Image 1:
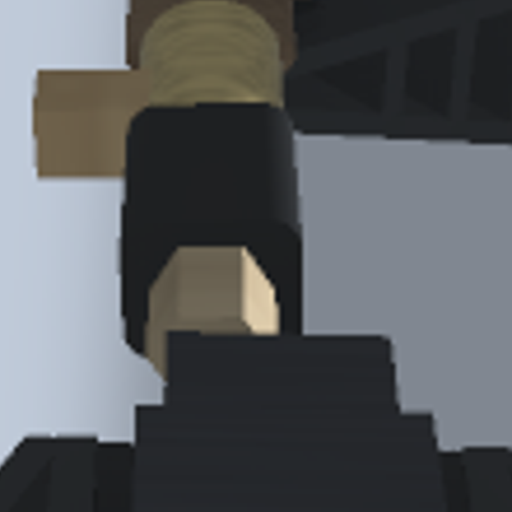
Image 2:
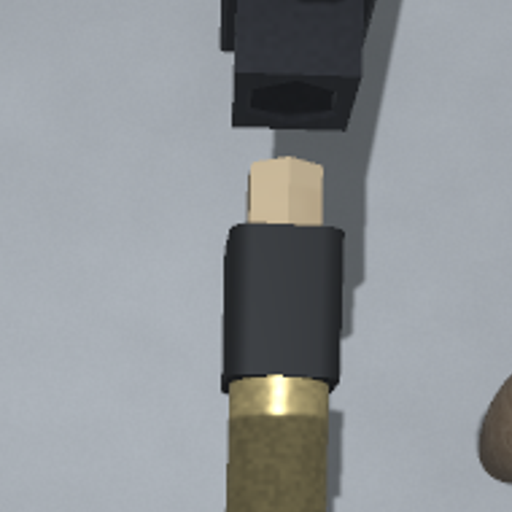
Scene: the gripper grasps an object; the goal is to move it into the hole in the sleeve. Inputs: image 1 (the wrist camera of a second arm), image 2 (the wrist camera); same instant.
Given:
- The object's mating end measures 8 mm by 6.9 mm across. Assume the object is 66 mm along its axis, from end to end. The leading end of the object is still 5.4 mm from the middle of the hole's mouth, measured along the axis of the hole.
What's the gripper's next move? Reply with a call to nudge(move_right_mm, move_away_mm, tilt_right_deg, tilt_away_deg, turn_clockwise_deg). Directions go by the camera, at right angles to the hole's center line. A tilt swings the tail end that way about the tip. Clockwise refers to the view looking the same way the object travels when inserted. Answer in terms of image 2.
nudge(0.6, -3.5, 0, 0, -3)
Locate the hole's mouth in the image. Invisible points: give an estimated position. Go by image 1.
(273, 412)
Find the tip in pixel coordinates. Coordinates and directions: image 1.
(212, 361)
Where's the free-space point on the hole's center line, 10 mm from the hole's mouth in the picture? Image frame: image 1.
(269, 312)
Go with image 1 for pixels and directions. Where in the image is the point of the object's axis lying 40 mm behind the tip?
(209, 37)
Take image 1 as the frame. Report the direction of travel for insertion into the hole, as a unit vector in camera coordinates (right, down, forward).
[-0.01, 0.57, -0.82]
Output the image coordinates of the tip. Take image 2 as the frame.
(284, 170)
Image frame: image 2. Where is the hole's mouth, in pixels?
(293, 103)
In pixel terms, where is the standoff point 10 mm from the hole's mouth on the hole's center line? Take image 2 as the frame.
(290, 204)
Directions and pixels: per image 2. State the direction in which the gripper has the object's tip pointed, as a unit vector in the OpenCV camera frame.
[0.03, -0.99, 0.11]
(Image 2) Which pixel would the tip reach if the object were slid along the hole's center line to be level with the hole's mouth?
(286, 117)
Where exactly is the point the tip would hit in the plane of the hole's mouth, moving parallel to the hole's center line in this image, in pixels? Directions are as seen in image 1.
(212, 416)
